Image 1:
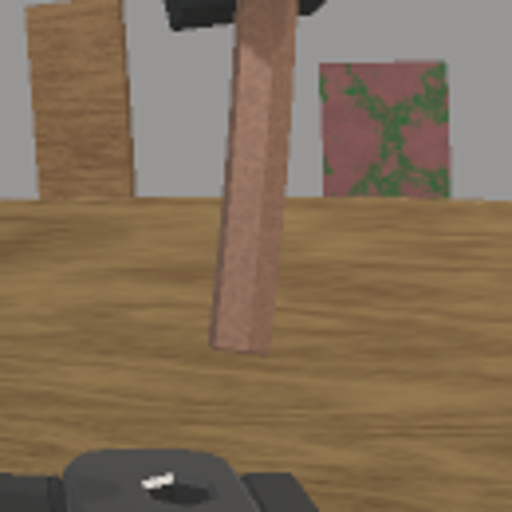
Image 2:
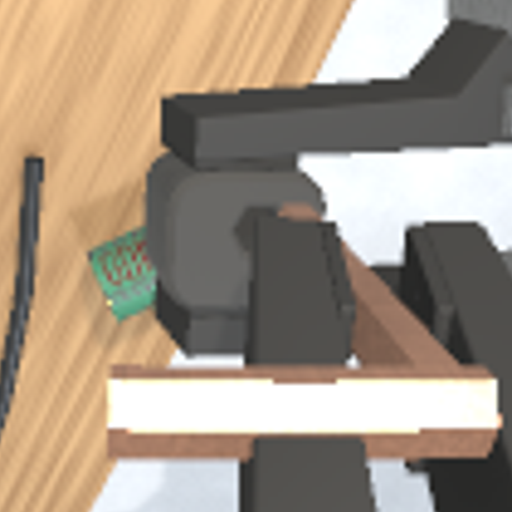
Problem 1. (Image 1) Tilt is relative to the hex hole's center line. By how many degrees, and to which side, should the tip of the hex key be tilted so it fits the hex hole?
3° to the right
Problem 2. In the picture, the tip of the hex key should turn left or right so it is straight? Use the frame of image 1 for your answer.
right
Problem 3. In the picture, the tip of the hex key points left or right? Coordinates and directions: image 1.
left
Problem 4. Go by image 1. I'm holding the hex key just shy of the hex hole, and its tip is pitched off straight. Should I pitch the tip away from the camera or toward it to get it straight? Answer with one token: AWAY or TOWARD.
AWAY
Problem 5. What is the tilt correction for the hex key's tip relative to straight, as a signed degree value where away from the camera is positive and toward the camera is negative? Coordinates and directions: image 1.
+10°
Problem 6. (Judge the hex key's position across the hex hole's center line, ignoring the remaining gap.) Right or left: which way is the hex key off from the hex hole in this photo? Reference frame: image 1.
It's off to the right.
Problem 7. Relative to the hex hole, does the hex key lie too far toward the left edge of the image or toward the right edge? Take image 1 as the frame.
It lies too far toward the right edge.
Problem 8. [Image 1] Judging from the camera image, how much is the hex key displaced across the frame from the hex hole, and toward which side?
4.6 mm toward the right
